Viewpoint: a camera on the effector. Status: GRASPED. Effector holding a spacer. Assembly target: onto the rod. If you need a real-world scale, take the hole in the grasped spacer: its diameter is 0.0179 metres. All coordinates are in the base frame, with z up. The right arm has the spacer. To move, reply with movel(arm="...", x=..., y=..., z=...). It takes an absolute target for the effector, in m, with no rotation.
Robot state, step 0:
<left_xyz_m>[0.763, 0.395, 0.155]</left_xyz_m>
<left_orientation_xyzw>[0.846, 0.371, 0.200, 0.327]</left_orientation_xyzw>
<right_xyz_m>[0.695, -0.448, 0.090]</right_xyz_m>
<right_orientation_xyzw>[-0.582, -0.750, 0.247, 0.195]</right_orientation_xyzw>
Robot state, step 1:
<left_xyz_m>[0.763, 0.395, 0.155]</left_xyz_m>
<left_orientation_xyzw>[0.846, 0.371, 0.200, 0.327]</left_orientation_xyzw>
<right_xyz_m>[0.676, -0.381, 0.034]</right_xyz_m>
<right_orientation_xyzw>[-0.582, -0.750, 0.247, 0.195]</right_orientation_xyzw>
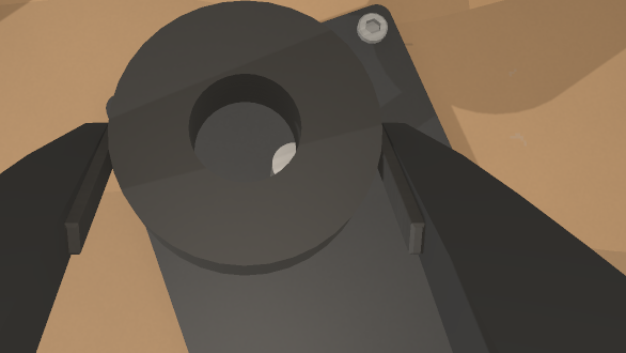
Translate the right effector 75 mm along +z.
movel(arm="right", x=0.676, y=-0.381, z=0.109)
